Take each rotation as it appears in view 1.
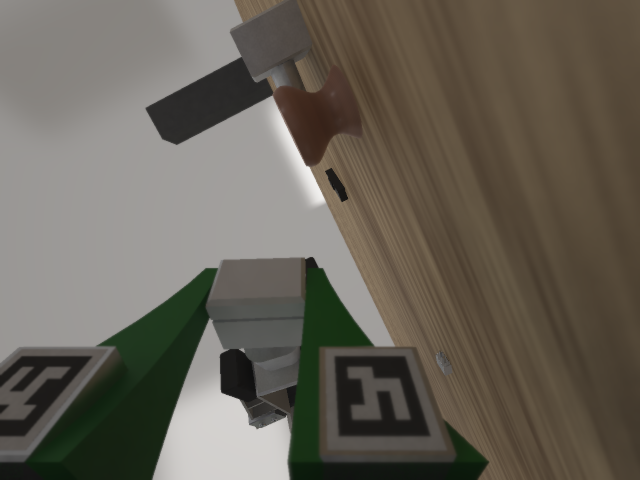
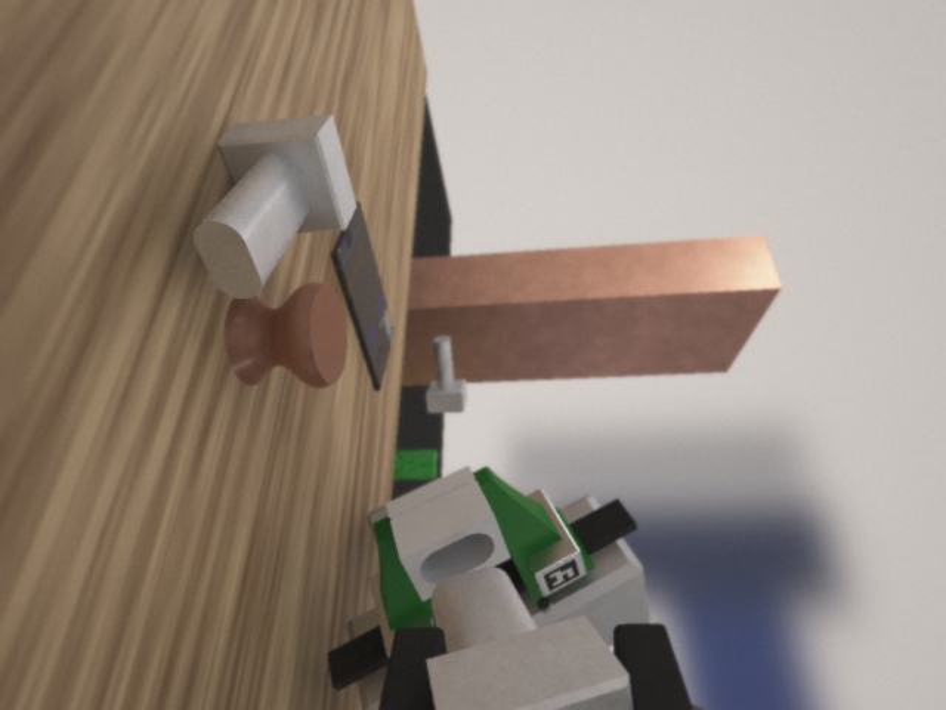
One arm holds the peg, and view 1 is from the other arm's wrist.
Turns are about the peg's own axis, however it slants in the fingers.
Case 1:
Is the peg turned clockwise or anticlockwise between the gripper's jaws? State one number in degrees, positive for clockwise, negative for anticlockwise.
5.0

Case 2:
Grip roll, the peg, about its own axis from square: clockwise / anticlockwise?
Clockwise
